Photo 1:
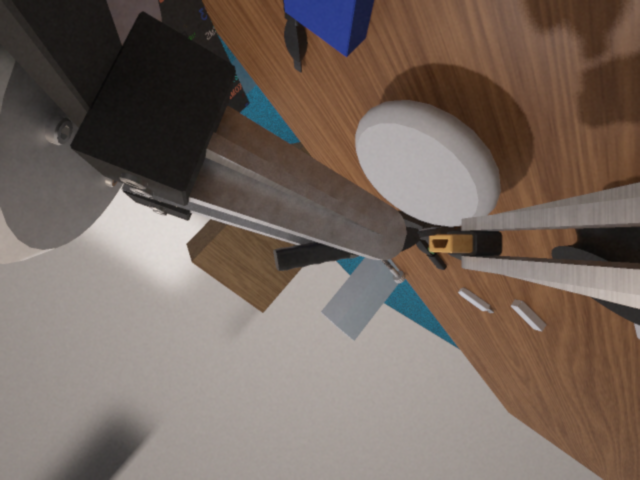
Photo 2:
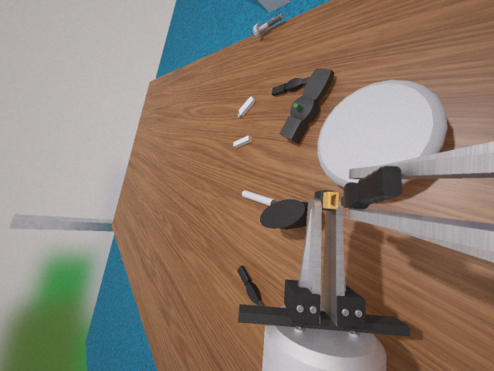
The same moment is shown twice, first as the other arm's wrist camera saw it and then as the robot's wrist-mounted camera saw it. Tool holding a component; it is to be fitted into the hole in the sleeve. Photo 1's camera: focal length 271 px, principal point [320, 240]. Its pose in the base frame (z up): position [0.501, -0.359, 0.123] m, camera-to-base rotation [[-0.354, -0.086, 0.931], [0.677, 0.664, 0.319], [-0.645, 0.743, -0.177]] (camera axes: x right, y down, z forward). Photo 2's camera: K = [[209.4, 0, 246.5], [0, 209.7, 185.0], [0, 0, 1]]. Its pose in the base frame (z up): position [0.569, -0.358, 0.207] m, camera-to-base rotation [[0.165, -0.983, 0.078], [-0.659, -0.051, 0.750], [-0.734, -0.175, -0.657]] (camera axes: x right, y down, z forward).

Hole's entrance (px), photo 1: [439, 243]
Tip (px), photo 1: [435, 230]
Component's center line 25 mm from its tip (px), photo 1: [374, 242]
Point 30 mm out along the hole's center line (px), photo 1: [369, 243]
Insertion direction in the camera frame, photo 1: [0.93, 0.00, 0.36]
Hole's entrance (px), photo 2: [334, 200]
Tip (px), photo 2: [342, 201]
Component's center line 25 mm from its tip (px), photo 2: [357, 195]
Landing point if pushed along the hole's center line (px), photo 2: [341, 201]
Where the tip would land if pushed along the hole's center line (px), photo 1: [440, 230]
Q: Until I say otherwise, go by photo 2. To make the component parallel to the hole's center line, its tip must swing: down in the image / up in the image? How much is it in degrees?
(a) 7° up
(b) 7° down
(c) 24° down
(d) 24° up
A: a
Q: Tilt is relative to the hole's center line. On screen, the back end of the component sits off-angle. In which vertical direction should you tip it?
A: Down
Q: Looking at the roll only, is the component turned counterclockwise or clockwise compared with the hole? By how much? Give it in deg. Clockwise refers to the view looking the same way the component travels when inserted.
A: 0°
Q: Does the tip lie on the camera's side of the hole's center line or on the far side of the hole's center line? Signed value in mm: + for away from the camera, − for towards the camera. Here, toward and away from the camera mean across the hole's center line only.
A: 5
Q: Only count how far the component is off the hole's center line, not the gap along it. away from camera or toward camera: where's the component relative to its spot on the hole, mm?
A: away from camera, 5 mm
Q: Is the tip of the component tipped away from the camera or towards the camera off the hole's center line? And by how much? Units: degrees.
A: 9° away
